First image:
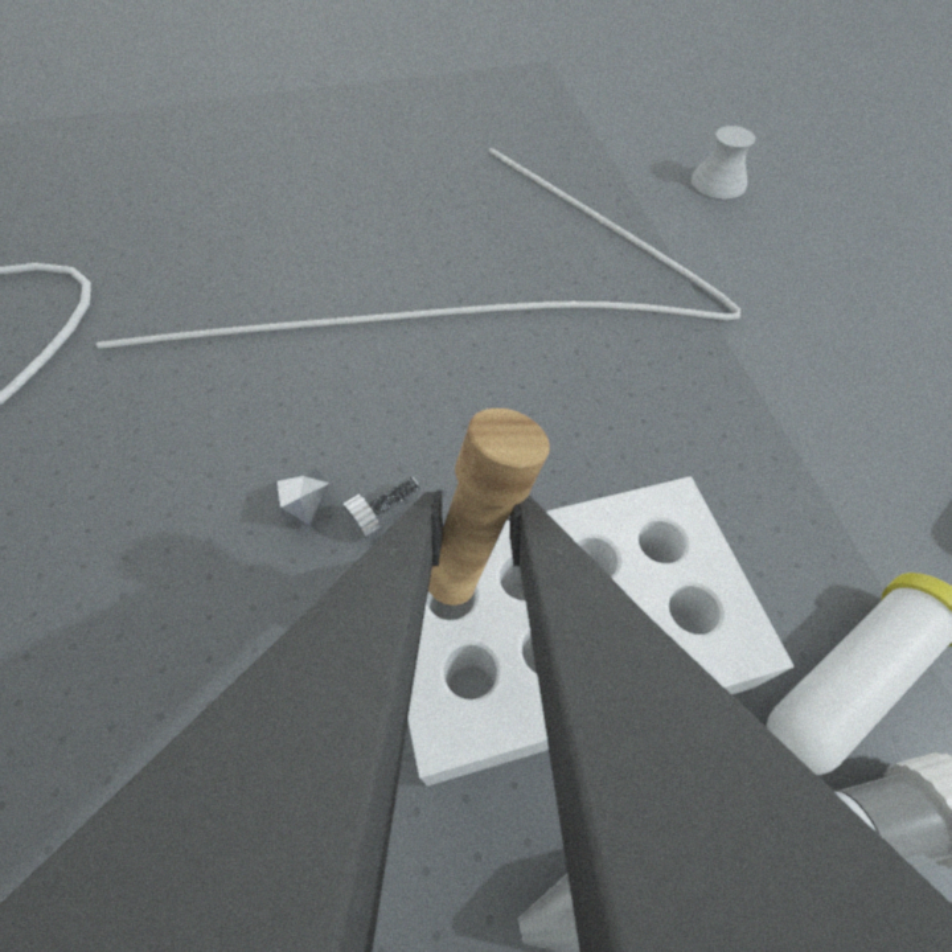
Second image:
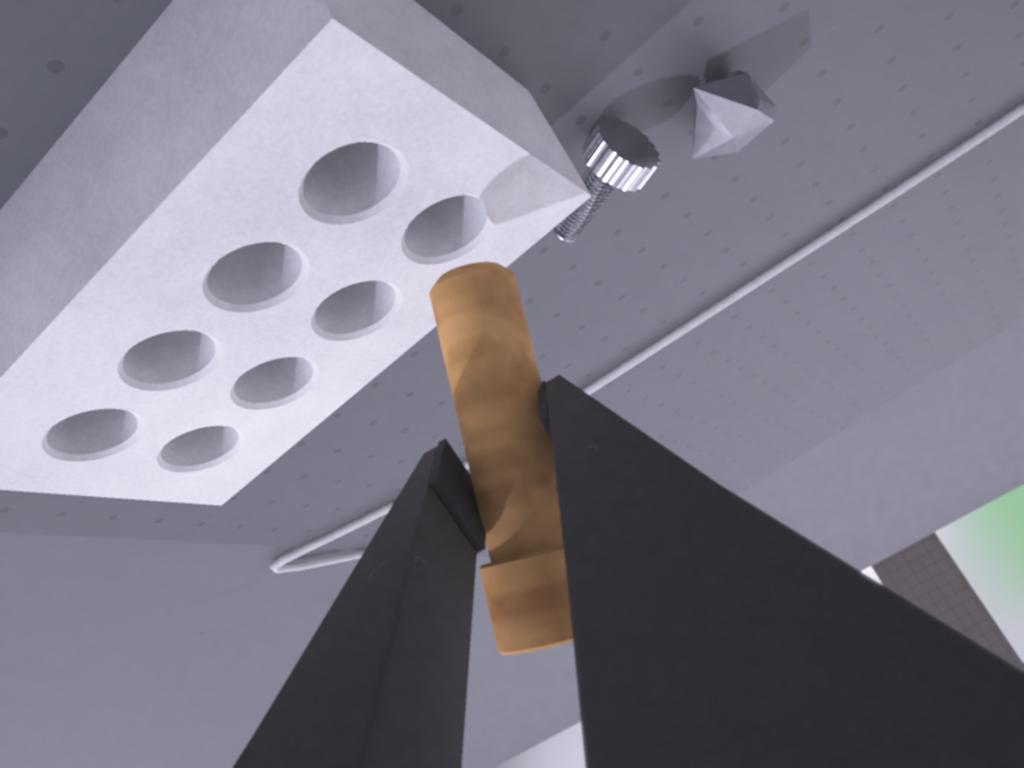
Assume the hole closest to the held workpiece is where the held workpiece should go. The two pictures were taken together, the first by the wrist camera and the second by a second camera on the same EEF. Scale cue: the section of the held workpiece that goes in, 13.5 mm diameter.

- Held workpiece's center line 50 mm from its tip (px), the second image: [547, 599]
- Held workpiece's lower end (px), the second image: [469, 274]
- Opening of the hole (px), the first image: [450, 594]
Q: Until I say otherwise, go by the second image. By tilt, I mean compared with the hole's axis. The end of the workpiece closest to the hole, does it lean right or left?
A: It leans right.
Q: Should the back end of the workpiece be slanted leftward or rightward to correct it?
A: It should be slanted rightward.
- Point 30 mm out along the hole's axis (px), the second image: [524, 384]
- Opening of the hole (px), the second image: [448, 231]
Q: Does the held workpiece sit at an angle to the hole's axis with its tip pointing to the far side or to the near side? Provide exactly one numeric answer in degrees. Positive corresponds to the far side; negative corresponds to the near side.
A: -15
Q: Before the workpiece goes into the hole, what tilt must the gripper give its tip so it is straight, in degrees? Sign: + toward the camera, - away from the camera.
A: -15°
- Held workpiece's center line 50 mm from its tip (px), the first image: [501, 455]
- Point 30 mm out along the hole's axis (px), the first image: [446, 550]
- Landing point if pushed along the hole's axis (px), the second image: [446, 227]
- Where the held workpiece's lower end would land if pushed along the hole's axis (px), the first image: [450, 598]
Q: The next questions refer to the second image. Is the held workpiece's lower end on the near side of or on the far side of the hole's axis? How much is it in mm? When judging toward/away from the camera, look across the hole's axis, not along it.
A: Near side, 1.1 mm
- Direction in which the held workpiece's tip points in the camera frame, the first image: [-0.25, 0.68, 0.69]
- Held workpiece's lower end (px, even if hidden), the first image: [448, 586]
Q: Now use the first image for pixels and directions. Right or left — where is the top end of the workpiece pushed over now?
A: It is pushed over to the right.
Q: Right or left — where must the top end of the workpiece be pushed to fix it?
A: It must be pushed to the left.
